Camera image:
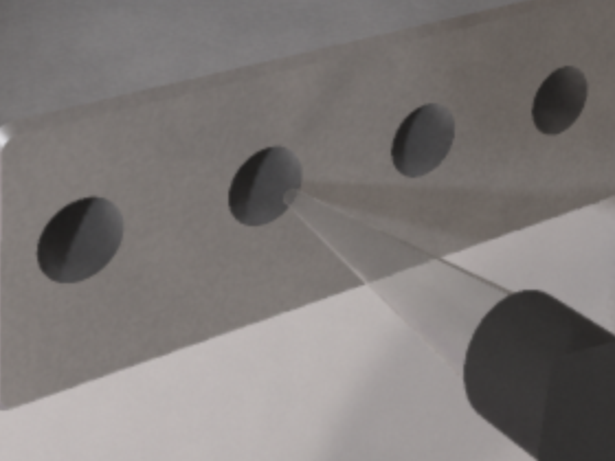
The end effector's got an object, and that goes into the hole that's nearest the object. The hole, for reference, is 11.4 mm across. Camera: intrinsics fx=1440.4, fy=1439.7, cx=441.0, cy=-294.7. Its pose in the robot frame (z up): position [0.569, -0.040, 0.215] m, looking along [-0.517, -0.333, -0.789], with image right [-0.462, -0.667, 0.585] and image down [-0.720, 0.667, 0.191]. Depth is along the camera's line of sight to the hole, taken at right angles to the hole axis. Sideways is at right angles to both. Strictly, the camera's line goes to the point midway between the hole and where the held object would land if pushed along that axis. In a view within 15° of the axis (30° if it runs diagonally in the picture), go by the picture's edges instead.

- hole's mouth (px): (265, 186)
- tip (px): (290, 196)
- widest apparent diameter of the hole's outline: 88 px
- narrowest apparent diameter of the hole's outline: 63 px
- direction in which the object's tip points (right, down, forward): [-0.55, -0.04, 0.84]
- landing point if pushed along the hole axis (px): (269, 177)
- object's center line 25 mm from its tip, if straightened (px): (396, 293)
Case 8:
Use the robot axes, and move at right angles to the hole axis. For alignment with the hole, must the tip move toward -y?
no
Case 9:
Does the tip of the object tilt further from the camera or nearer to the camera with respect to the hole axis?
further
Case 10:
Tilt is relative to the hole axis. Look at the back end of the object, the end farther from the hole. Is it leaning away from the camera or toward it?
Toward it
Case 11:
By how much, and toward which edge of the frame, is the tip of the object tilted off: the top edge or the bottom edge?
4° toward the bottom edge
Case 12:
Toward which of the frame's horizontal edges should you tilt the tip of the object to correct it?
Toward the top edge
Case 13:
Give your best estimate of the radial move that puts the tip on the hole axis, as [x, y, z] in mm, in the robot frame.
[-0.5, 1.1, 0.0]
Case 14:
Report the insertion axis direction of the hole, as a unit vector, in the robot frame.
[0.00, 0.00, -1.00]
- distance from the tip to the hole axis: 1.2 mm
